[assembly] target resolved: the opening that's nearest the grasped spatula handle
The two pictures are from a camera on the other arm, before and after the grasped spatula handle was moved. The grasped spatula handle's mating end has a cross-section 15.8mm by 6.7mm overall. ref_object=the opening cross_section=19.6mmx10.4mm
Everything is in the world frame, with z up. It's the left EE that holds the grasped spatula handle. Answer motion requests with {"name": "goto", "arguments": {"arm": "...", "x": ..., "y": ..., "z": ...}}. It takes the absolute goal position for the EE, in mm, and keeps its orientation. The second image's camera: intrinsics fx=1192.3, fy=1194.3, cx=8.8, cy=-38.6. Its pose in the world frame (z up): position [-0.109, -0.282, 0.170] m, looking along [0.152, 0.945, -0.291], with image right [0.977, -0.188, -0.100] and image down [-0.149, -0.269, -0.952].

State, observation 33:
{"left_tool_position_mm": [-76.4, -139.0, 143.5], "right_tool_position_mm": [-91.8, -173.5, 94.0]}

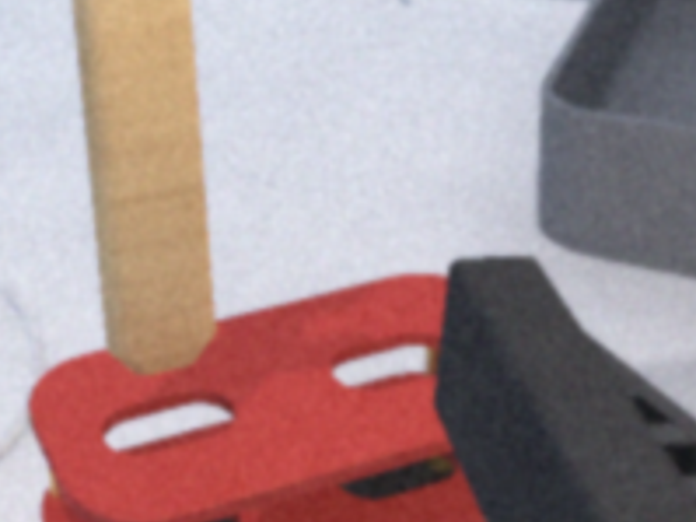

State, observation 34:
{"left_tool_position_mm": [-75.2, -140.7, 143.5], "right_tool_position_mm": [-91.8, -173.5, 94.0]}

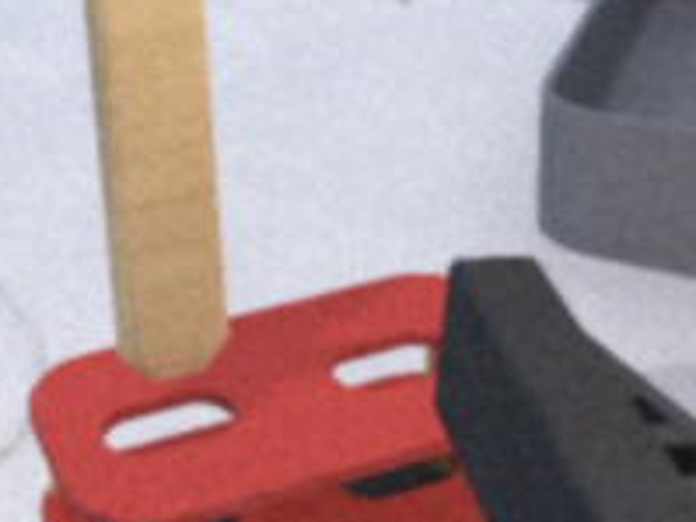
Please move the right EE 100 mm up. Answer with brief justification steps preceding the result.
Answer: Now at [-91.8, -173.5, 94.0]
Move by [0.0, 0.0, 100.0]
x: -91.8 + 0.0 = -91.8
y: -173.5 + 0.0 = -173.5
z: 94.0 + 100.0 = 194.0
Answer: {"name": "goto", "arguments": {"arm": "right", "x": -91.8, "y": -173.5, "z": 194.0}}
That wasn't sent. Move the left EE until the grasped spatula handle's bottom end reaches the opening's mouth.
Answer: {"name": "goto", "arguments": {"arm": "left", "x": -76.1, "y": -138.8, "z": 133.6}}
